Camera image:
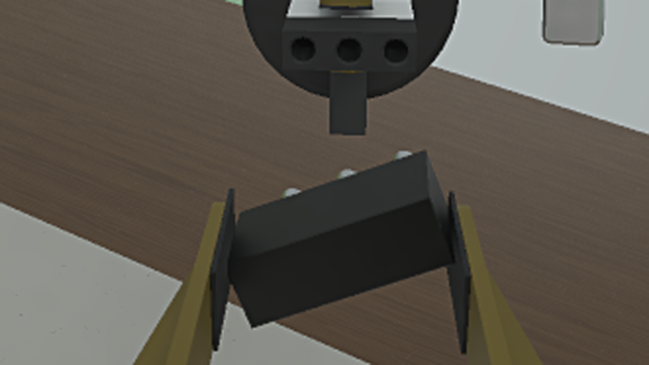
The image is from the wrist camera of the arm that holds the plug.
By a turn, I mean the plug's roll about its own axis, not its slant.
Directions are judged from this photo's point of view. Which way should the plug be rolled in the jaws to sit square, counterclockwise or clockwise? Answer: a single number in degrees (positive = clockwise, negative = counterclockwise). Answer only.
22
